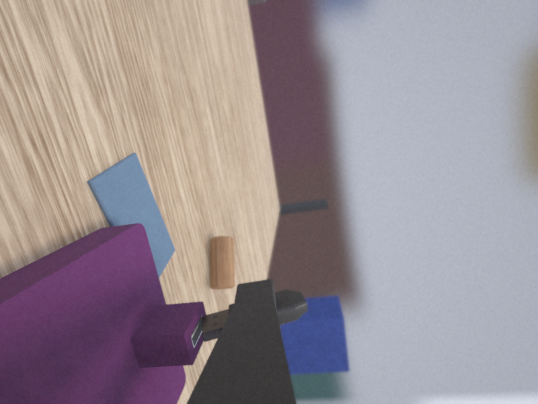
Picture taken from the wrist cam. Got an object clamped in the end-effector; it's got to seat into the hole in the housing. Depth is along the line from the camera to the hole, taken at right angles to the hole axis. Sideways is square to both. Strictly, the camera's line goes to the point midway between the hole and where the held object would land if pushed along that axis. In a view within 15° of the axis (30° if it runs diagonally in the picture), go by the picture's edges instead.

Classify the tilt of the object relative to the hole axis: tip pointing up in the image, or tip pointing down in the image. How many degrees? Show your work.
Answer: Tip at (203, 328)
30 mm back along its center line: (270, 309)
If it were straight, that would be at (272, 323)
The difference has a component of 14.4 px up in the image
At about 2.52 px/mm, that's 14.4 / 2.52 = 5.7 mm
Its rear end leans asin(5.7 / 30) = 11° that way, so its tip points down in the image
Answer: Down, 11°

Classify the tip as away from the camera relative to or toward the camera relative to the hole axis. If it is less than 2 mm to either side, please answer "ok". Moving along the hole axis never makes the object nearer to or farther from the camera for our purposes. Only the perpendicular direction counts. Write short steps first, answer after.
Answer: Tip at (203, 328), hole at (198, 330)
Gap along the axis ≈ 1.9 mm
Pushed straight in, it lands at (199, 328)
Its miss has a component of 0.9 px away from the camera
Scale that way ≈ 0.95 px/mm
Offset = 0.9 / 0.95 = 0.9 mm
Answer: ok

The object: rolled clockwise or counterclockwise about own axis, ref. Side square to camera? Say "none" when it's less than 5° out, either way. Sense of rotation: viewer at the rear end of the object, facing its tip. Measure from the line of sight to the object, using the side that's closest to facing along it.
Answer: Counterclockwise

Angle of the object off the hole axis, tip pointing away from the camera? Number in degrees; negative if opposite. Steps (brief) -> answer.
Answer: If it were straight, the object would be seen about 68° from end-on
It's seen about 82° from end-on
Its rear end leans 82 - 68 = 14° away from the camera, so its tip points toward the camera
Answer: -14

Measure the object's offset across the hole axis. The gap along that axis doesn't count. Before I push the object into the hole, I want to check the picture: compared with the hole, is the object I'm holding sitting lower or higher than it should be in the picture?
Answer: higher

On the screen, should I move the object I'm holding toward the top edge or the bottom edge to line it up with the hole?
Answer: bottom
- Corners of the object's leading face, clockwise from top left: (202, 315), (204, 324), (204, 342), (201, 333)
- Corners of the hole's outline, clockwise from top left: (201, 316), (203, 325), (194, 346), (191, 336)
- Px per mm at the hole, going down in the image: 2.6
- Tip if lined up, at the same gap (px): (202, 330)
